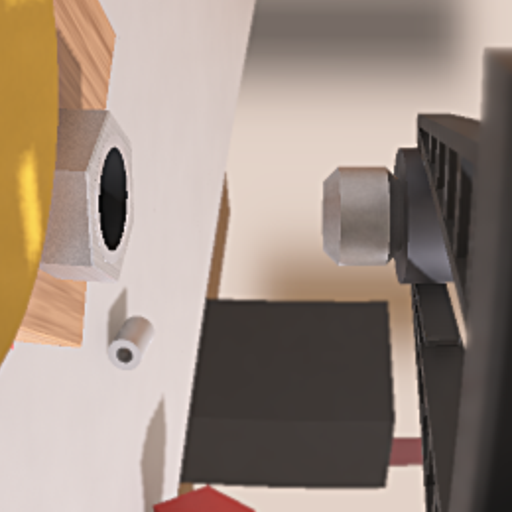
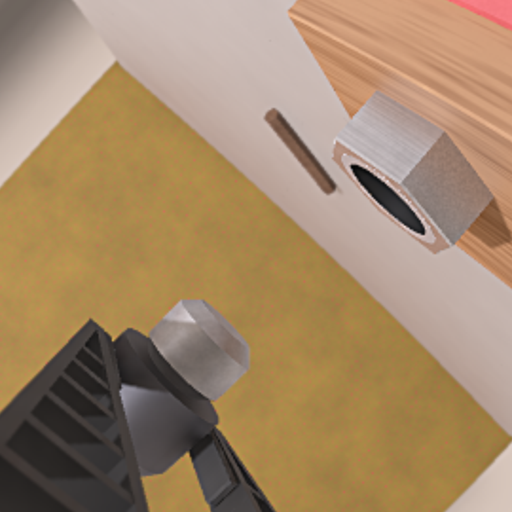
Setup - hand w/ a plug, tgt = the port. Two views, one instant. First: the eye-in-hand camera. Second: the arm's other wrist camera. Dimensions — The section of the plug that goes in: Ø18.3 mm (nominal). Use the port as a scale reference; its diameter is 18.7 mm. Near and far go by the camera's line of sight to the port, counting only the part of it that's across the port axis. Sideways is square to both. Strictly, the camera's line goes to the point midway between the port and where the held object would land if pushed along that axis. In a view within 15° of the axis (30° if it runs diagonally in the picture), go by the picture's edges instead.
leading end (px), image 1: (323, 216)
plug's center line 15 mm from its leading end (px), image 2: (169, 378)
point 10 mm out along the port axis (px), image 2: (352, 239)
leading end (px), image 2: (225, 323)
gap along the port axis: 37.1 mm
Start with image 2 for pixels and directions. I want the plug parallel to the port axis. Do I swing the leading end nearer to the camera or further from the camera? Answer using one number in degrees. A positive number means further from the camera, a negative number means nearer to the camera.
2
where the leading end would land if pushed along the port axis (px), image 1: (123, 210)
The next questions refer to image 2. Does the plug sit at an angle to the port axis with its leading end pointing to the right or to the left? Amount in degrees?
1 deg right
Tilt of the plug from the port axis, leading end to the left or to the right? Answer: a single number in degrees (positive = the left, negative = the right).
-1
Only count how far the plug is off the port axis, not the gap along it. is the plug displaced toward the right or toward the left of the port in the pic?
toward the left
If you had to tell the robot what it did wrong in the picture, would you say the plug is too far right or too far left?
I'd say it's too far left.
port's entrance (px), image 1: (113, 199)
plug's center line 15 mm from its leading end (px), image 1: (405, 215)
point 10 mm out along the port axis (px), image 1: (168, 201)
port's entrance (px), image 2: (388, 199)
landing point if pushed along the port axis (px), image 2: (360, 178)
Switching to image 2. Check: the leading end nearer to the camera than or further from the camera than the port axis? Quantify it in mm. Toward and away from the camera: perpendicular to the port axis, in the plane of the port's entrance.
3.8 mm further
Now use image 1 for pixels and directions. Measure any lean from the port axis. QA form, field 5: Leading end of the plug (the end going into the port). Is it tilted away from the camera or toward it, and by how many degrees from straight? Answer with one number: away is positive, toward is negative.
-2°
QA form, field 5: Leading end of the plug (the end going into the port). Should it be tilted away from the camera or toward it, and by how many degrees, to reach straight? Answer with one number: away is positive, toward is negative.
2°
